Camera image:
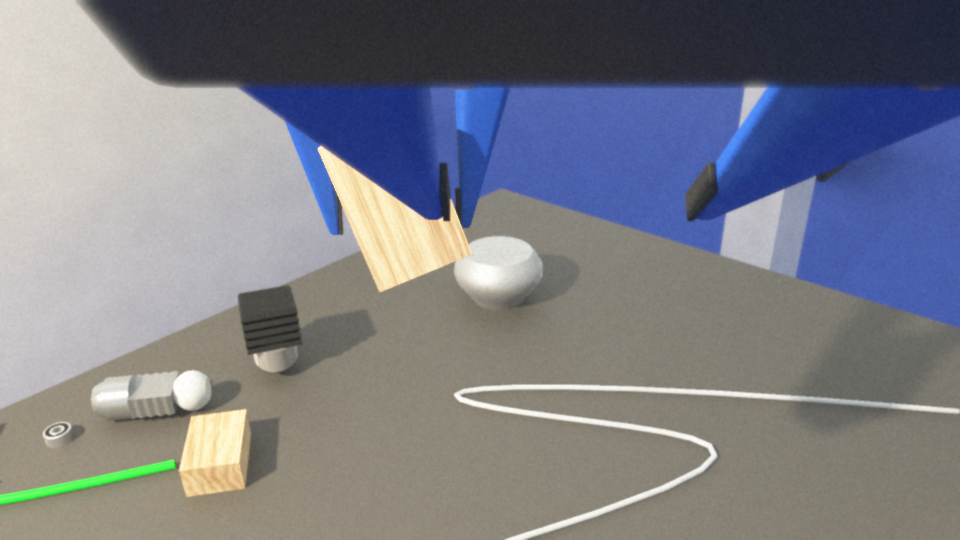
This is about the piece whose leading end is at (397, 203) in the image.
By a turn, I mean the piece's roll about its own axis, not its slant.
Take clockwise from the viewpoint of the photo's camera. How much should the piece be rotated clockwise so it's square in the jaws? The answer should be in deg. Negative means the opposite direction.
19

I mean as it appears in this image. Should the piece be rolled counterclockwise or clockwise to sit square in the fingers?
clockwise

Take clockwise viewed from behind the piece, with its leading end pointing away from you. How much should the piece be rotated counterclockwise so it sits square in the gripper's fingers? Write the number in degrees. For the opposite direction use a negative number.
19

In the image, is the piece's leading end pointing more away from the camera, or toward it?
toward

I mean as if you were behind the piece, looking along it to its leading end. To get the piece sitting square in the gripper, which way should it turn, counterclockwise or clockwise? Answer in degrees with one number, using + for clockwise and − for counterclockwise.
-19
